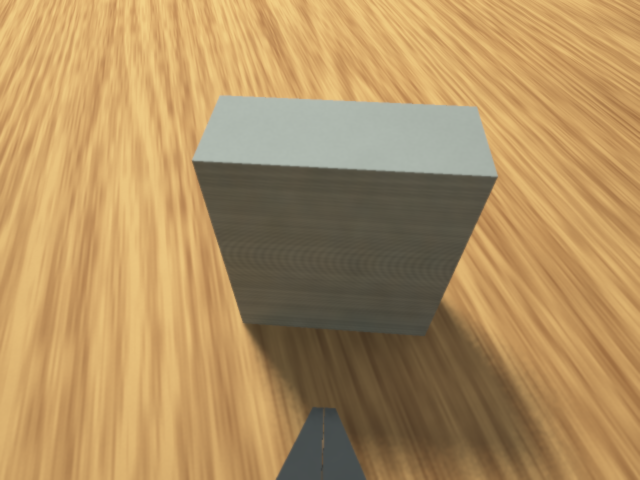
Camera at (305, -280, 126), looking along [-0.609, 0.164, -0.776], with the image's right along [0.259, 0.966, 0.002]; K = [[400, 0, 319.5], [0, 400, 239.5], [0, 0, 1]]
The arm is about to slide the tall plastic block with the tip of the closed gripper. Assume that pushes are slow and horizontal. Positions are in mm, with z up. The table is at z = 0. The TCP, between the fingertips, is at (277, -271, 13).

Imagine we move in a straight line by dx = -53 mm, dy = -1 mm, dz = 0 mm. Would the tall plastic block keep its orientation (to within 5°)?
No.

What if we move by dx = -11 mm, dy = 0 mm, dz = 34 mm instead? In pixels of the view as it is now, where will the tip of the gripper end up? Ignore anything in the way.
(311, 329)

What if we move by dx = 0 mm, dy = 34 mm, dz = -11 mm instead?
(430, 403)
